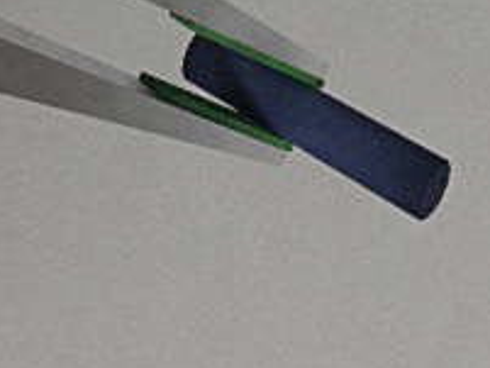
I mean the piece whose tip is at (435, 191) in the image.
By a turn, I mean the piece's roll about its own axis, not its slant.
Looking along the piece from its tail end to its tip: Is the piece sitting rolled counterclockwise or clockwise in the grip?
clockwise

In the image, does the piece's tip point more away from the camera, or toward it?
toward
